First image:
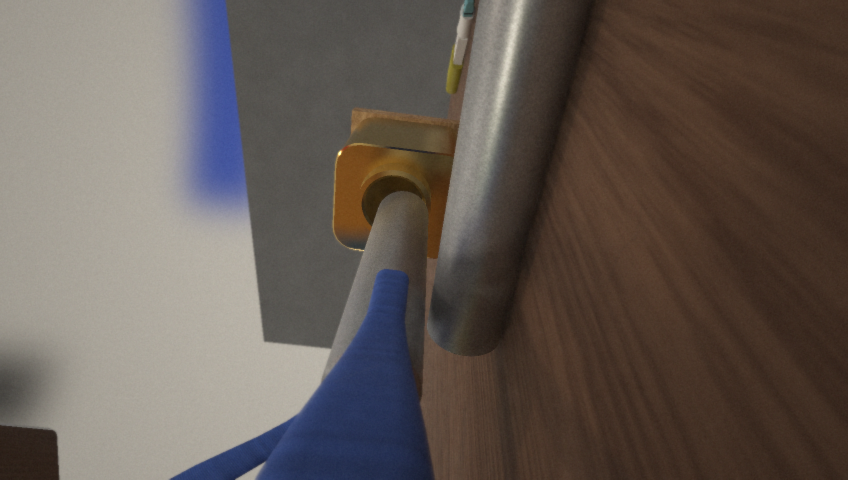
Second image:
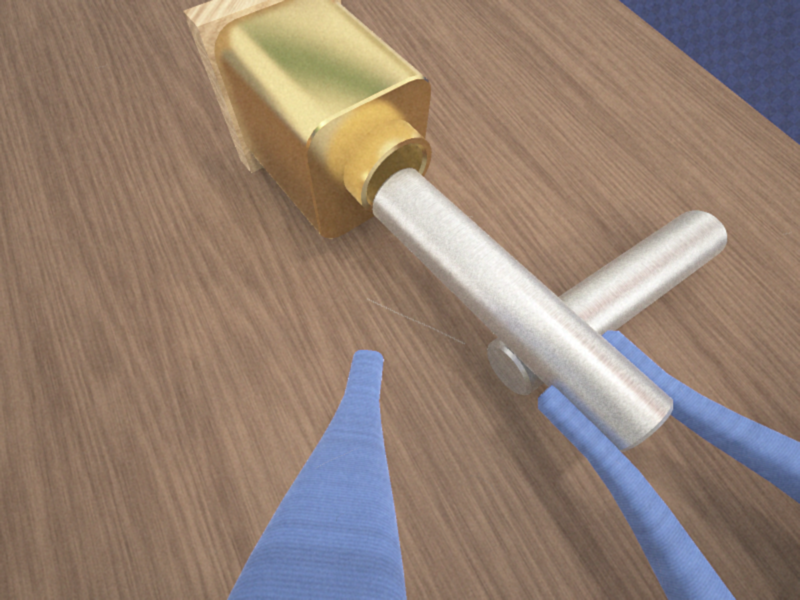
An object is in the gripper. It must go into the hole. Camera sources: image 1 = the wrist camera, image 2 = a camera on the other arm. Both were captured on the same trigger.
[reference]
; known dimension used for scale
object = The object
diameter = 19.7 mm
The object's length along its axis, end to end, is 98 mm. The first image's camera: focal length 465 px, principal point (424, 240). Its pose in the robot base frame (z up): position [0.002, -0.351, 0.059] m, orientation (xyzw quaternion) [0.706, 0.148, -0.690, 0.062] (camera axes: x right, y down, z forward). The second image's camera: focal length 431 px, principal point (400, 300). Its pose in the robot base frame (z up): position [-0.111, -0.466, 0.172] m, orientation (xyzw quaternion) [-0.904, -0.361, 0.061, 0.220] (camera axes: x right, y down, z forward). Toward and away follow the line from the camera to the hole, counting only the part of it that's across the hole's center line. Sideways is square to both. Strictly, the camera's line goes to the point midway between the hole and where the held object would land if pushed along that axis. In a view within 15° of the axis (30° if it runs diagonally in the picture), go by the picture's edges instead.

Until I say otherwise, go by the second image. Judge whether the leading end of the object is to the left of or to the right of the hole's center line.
left

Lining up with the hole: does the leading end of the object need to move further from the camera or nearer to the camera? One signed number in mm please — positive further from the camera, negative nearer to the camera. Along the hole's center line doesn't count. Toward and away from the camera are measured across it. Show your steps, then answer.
The second image: tip at (394, 192), hole at (397, 177)
The first image: tip at (403, 214), hole at (393, 206)
Let g be the gap along the axis, d the offset away from the second image's camera, and s the offset to the right in the second image
s ≈ -4.1 mm
In the second image it looks 2.5 mm out along the axis: 0.86 g + 0.51 d + 0.01 s = 2.5
In the first image it looks 4.2 mm across the axis (right is positive): 0.82 d - 0.57 s = 4.2
Solving: g = 1.6 mm, d = 2.3 mm
Answer: -2.3

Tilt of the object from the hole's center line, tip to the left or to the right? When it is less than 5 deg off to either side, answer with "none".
none
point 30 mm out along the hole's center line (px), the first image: (387, 239)
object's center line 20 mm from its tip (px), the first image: (399, 234)
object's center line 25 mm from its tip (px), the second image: (446, 241)
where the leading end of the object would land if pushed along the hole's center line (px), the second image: (390, 189)
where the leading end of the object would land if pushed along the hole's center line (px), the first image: (403, 213)
